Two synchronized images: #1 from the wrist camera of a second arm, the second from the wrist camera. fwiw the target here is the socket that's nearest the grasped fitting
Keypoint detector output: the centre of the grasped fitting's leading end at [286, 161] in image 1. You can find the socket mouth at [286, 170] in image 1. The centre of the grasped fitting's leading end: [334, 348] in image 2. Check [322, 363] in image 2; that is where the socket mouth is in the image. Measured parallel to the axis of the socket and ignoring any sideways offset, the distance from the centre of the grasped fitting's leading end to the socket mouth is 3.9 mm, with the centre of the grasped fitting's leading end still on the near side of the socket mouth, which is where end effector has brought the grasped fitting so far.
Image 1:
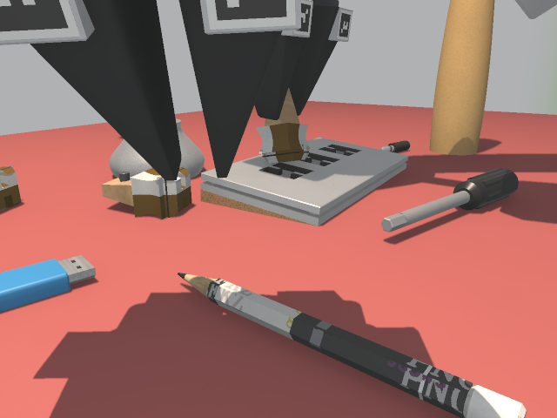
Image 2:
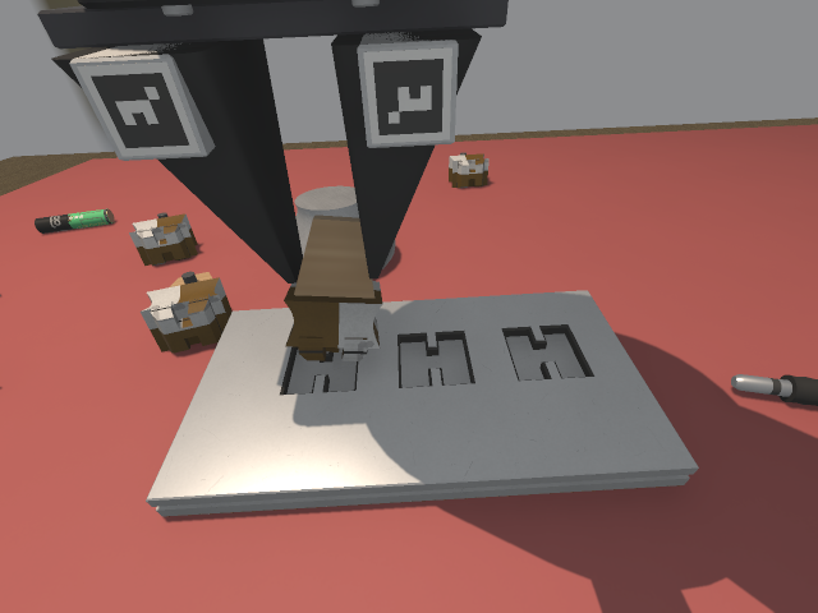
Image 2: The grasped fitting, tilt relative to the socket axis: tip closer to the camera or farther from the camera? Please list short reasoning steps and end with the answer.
If it were straight, the grasped fitting would be seen about 45° from end-on
It's seen about 61° from end-on
Its tail end leans 61 - 45 = 16° farther from the camera, so its tip points closer to the camera
Answer: closer
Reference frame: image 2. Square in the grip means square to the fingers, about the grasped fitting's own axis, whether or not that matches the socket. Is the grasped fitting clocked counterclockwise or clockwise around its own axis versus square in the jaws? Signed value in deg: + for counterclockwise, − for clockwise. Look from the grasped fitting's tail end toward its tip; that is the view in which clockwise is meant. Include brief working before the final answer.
Across its tip, its midline runs from [309, 348] to [359, 348]
Square in the fingers, that would run from [310, 346] to [359, 350]
So it's rolled about 5° counterclockwise
Answer: 5
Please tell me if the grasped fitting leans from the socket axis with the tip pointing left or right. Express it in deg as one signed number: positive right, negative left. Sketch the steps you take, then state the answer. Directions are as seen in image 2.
Tip at [334, 348]
30 mm back along its center line: [336, 261]
If it were straight, that would be at [317, 275]
The difference has a component of 23.0 px right
At about 3.45 px/mm, that's 23.0 / 3.45 = 6.7 mm
Its tail end leans asin(6.7 / 30) = 13° that way, so its tip points left
Answer: -13
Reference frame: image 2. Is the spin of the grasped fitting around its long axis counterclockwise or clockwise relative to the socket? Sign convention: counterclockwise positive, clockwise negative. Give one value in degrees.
4
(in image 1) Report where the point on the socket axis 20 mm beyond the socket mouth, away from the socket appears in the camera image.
[289, 136]
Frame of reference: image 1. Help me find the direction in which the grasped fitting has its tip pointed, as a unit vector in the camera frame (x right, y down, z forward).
[0.11, 0.99, 0.08]
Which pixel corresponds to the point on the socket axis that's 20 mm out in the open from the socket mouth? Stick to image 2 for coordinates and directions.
[310, 319]
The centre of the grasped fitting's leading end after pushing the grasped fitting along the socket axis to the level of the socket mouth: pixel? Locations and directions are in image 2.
[336, 356]
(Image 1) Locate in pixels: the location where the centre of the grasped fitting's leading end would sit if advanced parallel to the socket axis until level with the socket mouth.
[286, 167]
